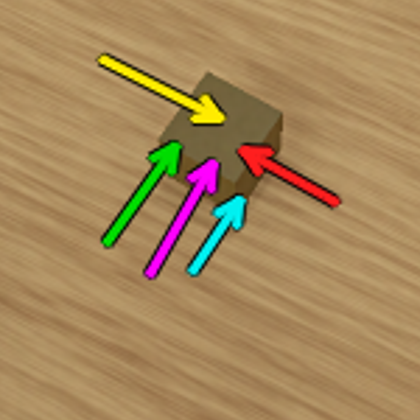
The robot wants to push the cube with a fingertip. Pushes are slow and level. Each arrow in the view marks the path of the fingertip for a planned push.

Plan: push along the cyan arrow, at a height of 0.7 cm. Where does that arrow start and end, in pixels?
From (192, 270) to (239, 200)

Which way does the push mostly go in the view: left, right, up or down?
up

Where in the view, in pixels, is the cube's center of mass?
(222, 144)

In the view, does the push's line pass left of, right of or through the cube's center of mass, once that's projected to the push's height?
Right of it

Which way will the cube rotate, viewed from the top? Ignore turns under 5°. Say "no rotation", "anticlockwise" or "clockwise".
anticlockwise
